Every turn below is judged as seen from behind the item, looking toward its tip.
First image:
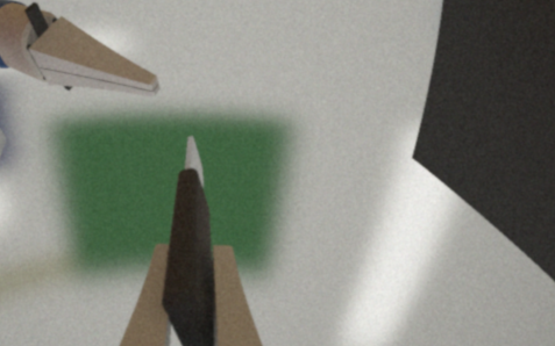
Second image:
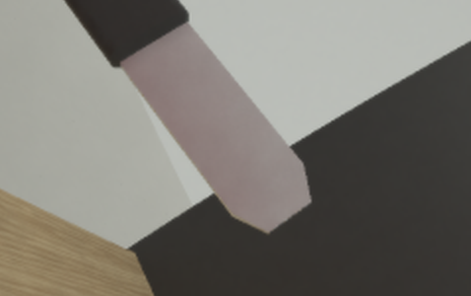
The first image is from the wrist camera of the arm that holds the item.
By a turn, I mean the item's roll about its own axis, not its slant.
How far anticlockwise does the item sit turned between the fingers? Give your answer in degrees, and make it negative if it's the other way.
17.5
